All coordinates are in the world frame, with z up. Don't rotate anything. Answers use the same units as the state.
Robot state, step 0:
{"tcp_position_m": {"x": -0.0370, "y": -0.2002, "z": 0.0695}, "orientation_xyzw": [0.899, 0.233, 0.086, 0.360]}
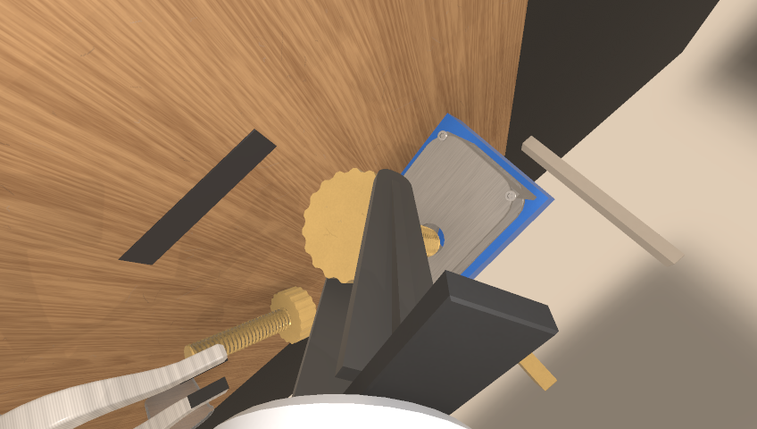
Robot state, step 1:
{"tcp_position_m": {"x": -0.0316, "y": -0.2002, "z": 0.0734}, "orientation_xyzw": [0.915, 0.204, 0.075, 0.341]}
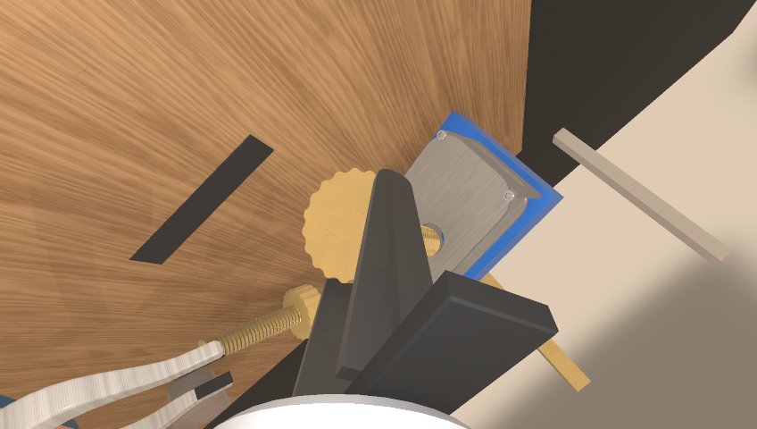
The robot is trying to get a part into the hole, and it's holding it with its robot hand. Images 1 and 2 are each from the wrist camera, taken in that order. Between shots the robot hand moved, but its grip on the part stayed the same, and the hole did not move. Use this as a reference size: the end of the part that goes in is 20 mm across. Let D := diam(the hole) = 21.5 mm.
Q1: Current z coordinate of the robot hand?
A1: 0.0734
